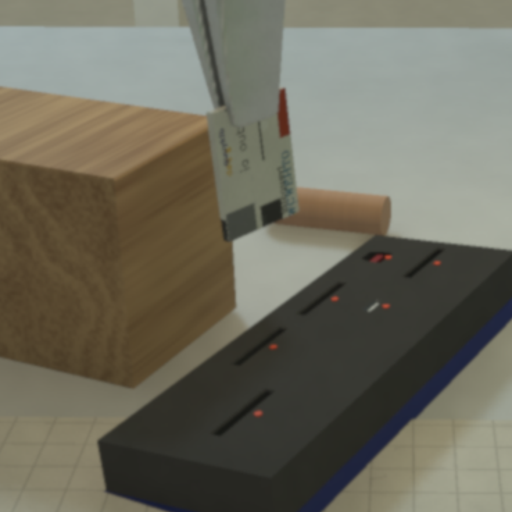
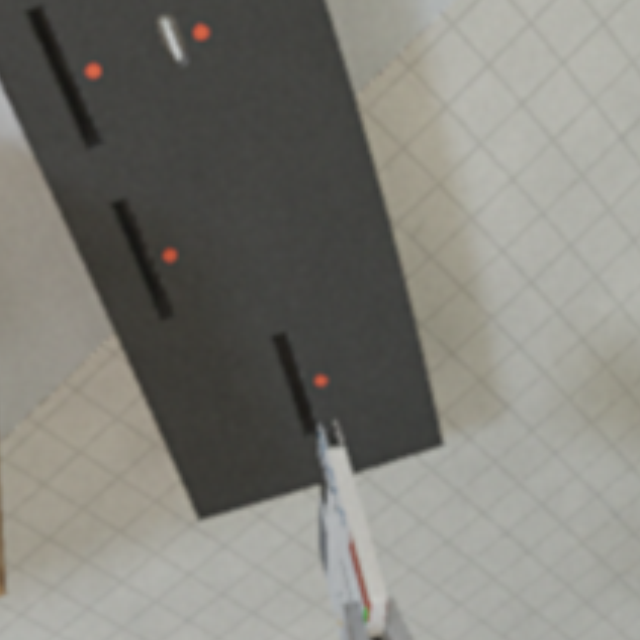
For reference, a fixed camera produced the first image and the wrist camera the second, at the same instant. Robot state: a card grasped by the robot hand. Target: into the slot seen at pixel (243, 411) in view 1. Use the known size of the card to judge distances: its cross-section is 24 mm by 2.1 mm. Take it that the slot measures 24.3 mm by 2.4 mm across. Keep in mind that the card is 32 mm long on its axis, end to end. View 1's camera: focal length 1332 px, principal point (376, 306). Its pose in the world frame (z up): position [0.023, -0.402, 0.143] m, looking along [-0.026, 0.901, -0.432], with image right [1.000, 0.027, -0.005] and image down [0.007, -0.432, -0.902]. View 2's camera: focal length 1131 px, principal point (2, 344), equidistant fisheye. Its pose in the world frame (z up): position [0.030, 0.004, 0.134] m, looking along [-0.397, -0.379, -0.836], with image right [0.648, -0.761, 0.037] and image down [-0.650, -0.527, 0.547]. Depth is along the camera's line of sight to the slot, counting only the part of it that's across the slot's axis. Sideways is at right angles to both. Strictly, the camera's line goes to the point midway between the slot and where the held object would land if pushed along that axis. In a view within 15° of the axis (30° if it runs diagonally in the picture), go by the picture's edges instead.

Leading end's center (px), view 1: (262, 226)
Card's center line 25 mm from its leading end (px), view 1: (250, 128)
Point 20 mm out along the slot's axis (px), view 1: (233, 339)
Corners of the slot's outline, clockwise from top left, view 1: (211, 433), (264, 389), (273, 391), (220, 435)
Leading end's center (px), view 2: (326, 485)
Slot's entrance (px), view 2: (297, 387)
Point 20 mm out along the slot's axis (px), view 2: (317, 460)
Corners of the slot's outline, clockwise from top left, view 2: (272, 337), (286, 333), (319, 433), (306, 437)
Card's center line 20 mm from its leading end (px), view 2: (354, 591)
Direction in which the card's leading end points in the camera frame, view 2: [0.03, -0.58, 0.81]
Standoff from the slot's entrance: 43.4 mm
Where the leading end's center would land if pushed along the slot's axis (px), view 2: (278, 314)
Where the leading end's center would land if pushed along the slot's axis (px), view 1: (280, 383)
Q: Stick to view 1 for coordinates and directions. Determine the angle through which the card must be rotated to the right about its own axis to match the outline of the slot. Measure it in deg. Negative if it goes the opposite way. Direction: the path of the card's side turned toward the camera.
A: 14
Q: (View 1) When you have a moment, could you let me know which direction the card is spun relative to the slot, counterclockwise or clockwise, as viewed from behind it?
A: Clockwise
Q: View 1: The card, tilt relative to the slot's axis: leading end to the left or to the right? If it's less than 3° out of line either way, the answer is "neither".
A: neither
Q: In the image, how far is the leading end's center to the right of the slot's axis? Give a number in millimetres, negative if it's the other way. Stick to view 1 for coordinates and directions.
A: 10.3
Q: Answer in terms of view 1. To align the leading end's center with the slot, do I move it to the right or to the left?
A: Left
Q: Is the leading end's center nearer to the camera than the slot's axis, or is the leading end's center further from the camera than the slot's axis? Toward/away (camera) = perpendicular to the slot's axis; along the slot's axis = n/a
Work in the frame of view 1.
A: Further
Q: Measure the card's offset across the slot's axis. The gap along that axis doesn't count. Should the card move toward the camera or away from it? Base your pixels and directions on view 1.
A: toward
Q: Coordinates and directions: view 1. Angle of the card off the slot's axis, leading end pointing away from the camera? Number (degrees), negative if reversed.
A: 1
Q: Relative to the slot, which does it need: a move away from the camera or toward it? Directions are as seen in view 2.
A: away
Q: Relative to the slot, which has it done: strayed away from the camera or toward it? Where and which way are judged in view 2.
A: toward
